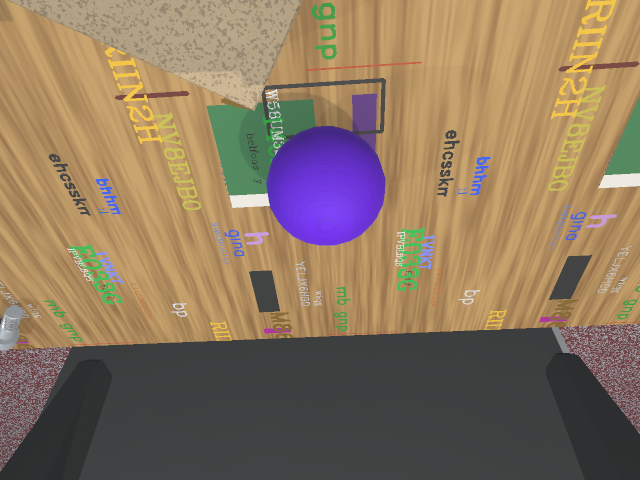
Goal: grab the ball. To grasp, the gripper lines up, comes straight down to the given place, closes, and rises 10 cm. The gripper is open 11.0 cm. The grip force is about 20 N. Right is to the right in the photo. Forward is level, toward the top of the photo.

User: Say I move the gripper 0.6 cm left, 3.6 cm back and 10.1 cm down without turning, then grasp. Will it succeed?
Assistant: No

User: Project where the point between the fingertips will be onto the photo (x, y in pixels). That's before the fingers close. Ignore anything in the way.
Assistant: [311, 214]
